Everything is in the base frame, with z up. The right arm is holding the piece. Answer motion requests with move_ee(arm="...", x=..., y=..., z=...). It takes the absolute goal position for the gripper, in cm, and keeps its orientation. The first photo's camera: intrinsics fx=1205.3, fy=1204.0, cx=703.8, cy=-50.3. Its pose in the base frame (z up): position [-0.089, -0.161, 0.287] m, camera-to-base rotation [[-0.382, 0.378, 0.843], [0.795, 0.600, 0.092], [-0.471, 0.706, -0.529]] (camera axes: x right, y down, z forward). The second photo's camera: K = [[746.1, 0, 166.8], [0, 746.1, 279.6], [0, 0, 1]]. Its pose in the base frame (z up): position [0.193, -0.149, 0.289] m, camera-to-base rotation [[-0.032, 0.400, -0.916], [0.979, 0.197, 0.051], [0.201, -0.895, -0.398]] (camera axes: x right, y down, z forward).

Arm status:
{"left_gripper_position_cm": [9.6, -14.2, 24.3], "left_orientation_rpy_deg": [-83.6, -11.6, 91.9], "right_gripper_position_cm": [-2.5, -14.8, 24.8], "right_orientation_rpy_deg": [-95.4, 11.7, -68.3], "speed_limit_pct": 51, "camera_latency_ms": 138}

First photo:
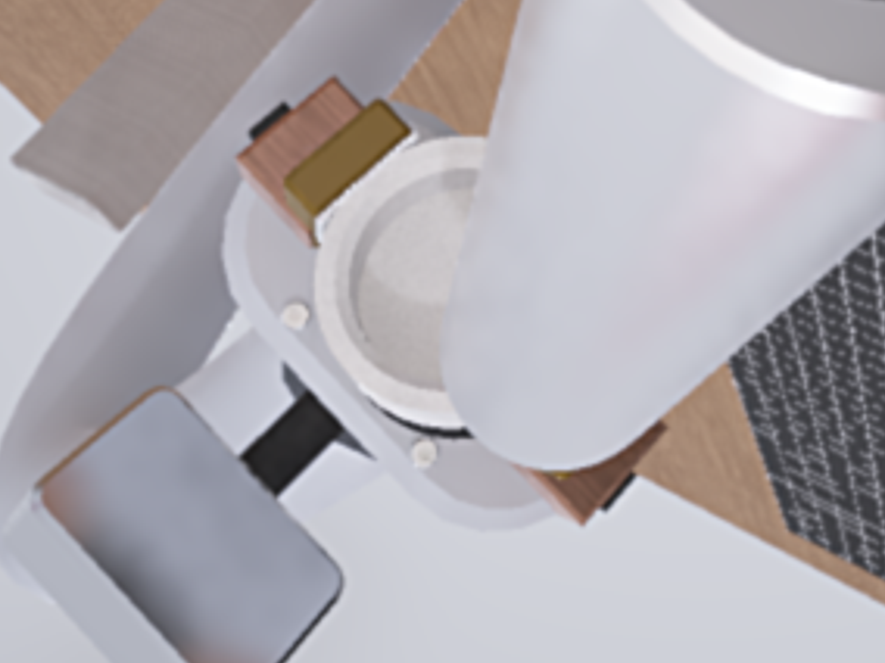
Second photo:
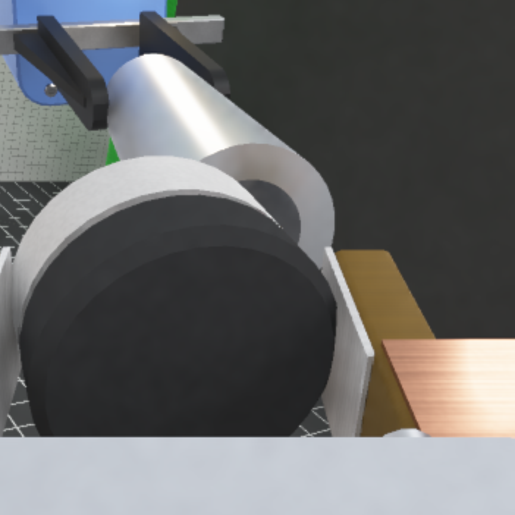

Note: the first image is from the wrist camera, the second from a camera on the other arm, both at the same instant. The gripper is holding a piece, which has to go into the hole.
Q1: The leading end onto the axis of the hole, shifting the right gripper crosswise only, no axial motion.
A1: move_ee(arm="right", x=-1.9, y=-16.7, z=24.4)
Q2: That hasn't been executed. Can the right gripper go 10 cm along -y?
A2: move_ee(arm="right", x=-2.5, y=-24.8, z=24.8)
